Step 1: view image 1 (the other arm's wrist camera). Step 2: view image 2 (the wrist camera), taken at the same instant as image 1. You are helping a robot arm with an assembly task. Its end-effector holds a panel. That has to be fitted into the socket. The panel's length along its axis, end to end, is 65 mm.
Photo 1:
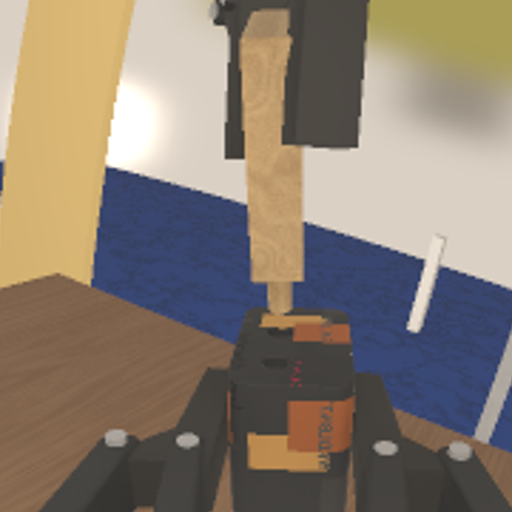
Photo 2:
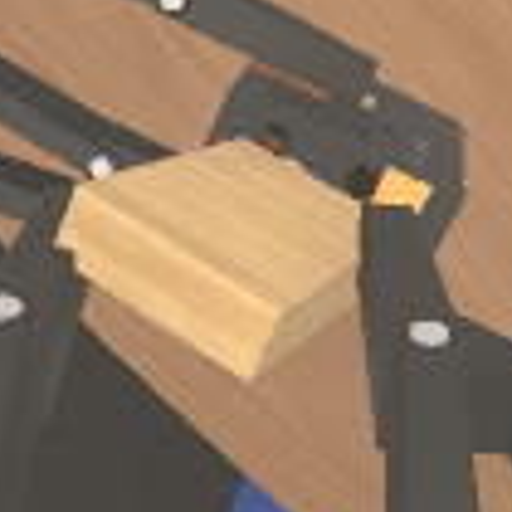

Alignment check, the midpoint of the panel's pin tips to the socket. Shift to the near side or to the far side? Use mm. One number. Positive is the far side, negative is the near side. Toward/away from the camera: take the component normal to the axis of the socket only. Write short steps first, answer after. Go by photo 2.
Photo 2: tip at (334, 197), socket at (317, 161)
Photo 1: tip at (281, 286), socket at (278, 346)
Let g be the gap along the axis, d the offset away from photo 2's camera, and s the offset to the right in photo 2
s ≈ 5.6 mm
In photo 2 it looks 4.8 mm out along the axis: 0.32 g + 0.95 d - 0.04 s = 4.8
In photo 1 it looks 14.9 mm out along the axis: 0.92 g + 0.01 d + 0.39 s = 14.9
Solving: g = 13.8 mm, d = 0.6 mm
Answer: -0.6
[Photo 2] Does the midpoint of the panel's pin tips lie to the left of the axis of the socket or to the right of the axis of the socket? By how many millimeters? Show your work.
Tip at (334, 197), socket at (317, 161)
Gap along the axis ≈ 13.8 mm
Pushed straight in, it lands at (342, 174)
Its miss has a component of 28.6 px right
Scale that way ≈ 5.14 px/mm
Offset = 28.6 / 5.14 = 5.6 mm
Answer: Right, 5.6 mm
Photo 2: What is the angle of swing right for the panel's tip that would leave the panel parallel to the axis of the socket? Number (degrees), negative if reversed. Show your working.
Tip at (334, 197)
50 mm back along its center line: (211, 257)
If it were straight, that would be at (294, 314)
The difference has a component of 98.5 px left
At about 7.12 px/mm, that's 98.5 / 7.12 = 13.8 mm
Its back end leans asin(13.8 / 50) = 16° that way, so its tip points right
Answer: -16
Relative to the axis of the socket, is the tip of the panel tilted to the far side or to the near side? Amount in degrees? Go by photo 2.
Far side, 3°
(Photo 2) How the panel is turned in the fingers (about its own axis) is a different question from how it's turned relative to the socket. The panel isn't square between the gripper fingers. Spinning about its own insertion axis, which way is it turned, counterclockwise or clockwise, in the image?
clockwise
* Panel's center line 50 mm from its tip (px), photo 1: (275, 91)
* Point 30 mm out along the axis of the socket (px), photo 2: (294, 214)
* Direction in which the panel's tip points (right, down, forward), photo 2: [0.40, -0.12, 0.91]
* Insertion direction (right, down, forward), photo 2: [0.17, -0.28, 0.95]
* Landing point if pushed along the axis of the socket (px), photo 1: (280, 337)
